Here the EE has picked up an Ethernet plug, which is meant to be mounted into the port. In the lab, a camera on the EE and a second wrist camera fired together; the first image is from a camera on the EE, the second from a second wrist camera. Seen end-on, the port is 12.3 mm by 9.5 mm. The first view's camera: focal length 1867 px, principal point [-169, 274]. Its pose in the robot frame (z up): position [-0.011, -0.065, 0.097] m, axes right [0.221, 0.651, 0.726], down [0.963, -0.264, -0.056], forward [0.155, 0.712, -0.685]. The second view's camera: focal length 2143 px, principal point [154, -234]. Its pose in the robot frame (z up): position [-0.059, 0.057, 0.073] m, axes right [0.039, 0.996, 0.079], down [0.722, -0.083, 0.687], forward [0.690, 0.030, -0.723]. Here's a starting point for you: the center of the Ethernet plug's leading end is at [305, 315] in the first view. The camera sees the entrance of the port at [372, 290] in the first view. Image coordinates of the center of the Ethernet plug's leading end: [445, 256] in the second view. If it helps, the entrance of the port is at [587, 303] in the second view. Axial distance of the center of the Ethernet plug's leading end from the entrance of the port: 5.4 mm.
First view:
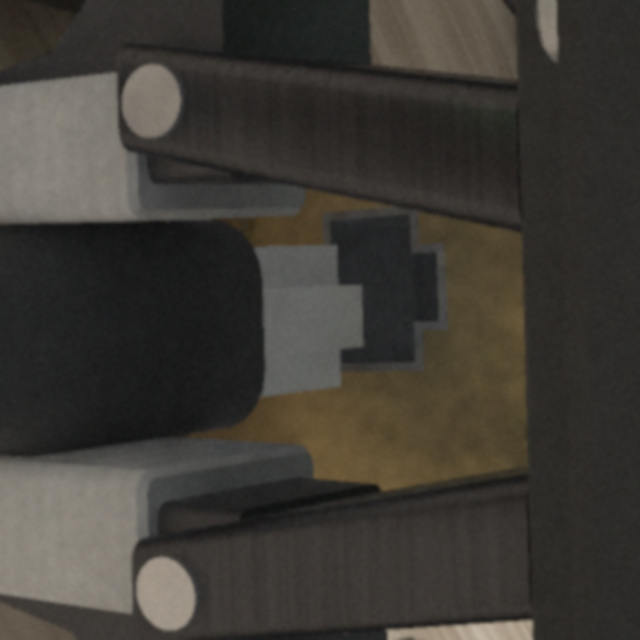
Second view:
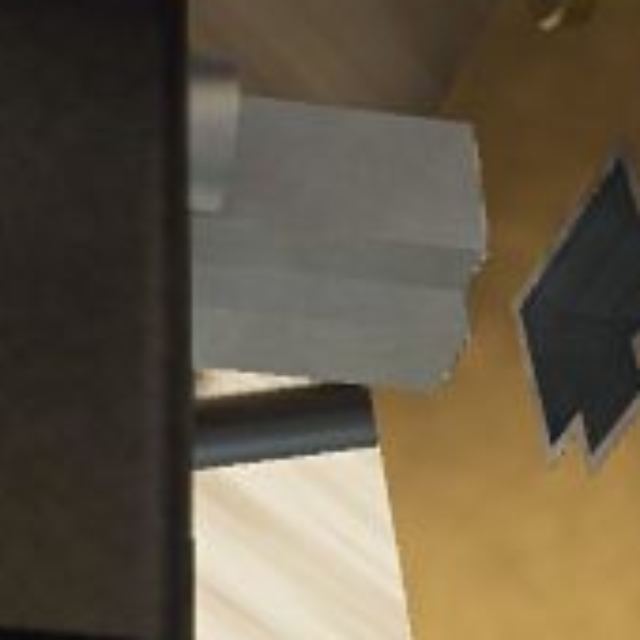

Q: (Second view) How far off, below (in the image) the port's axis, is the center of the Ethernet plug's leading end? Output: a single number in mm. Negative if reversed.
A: -1.5
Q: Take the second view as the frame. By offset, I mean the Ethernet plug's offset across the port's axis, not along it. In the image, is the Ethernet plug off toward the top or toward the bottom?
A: Top
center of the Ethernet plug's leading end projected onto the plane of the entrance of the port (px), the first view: [337, 316]
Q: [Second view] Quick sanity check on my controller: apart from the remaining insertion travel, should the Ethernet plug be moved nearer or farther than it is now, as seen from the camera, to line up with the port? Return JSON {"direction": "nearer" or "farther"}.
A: {"direction": "nearer"}
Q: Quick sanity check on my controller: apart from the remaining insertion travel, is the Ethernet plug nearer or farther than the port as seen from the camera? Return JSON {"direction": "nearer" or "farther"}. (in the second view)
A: {"direction": "farther"}
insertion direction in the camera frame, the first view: [0.69, 0.03, 0.73]
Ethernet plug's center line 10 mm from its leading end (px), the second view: [232, 232]
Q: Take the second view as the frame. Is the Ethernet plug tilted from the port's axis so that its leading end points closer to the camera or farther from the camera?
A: closer
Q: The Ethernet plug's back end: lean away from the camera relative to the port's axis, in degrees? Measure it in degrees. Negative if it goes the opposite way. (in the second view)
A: 5.2
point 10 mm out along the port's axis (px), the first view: [313, 287]
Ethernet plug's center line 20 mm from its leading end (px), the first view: [157, 327]
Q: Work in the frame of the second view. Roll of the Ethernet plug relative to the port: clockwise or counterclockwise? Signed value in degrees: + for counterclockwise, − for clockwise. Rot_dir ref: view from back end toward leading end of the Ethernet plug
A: -2.5
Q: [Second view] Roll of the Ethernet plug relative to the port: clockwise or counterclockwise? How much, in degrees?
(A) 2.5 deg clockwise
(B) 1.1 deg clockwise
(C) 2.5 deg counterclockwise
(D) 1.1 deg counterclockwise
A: A
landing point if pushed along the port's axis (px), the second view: [553, 266]
